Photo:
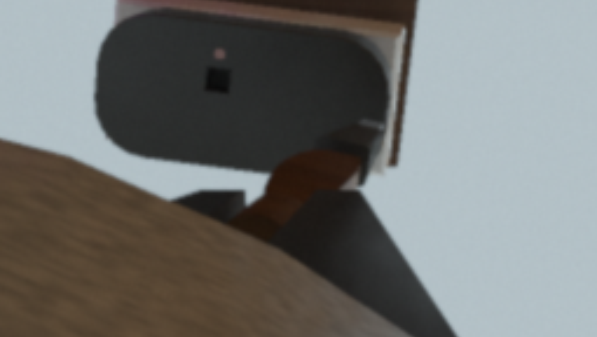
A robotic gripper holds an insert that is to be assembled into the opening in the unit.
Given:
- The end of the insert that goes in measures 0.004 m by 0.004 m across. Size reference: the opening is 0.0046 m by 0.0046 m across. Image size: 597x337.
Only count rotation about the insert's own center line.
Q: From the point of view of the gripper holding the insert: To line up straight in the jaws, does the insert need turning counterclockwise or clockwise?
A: counterclockwise
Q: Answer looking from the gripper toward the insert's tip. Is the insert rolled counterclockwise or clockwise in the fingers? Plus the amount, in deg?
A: 11° clockwise
